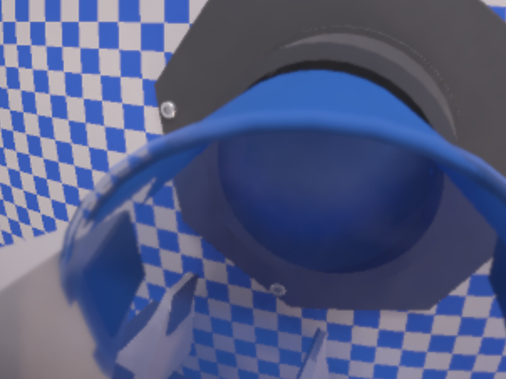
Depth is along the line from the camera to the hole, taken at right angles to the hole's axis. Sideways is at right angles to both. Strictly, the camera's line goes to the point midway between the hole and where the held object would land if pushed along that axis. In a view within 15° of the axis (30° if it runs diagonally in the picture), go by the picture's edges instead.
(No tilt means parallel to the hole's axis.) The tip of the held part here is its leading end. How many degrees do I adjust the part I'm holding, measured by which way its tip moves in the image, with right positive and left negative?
12°

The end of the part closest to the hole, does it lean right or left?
It leans left.

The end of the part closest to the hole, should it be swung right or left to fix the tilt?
It should be swung right.

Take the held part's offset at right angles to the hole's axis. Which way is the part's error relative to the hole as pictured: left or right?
Left

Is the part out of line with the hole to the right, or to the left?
left

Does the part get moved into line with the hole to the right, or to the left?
right

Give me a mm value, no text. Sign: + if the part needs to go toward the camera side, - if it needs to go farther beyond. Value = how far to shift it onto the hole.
-1

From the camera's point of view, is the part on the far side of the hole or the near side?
The near side

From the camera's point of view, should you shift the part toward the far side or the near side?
The far side
